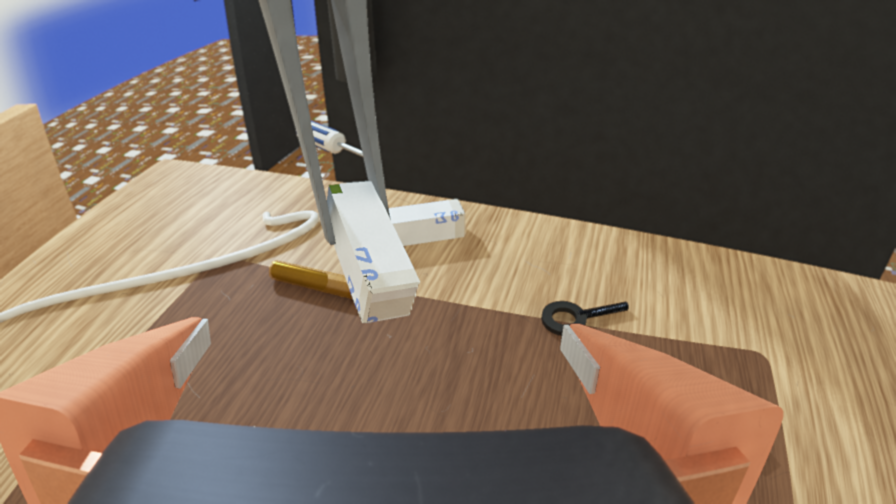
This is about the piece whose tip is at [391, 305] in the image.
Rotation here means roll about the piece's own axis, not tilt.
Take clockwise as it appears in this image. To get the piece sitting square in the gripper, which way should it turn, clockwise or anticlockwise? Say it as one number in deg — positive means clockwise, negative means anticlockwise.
-10

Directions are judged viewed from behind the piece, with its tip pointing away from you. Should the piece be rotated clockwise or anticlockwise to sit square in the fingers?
clockwise

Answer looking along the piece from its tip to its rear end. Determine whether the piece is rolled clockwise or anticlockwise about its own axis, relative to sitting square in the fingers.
clockwise

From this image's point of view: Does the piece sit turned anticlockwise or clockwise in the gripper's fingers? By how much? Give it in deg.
10° clockwise
